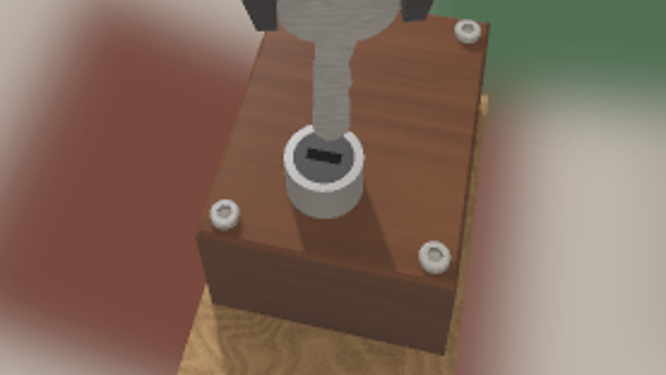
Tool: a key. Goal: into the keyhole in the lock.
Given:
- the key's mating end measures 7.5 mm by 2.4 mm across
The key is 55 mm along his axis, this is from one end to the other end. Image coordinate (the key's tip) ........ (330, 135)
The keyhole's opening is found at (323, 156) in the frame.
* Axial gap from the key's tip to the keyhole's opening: 9 mm
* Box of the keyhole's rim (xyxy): [305, 147, 342, 164]
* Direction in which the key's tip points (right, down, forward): [0.01, 0.68, 0.74]
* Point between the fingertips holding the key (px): (338, 6)
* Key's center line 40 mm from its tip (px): (336, 14)
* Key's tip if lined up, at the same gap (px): (322, 133)

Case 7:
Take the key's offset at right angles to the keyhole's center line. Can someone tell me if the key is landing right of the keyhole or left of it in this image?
It's landing right of it.

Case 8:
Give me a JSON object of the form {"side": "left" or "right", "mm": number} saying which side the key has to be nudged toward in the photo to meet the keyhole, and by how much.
{"side": "left", "mm": 2}

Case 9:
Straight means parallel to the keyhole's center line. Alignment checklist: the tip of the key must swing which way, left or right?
right

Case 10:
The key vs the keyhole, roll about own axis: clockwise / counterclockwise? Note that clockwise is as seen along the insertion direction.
Counterclockwise
